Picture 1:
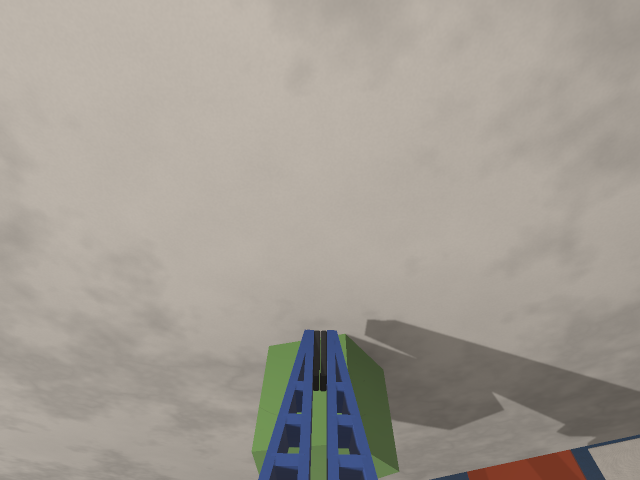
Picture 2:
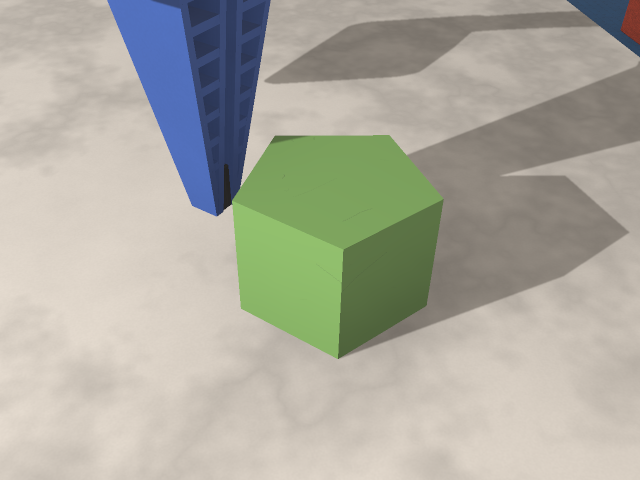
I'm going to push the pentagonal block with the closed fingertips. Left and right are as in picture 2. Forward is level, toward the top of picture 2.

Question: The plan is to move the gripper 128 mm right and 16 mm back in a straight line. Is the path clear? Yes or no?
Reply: No
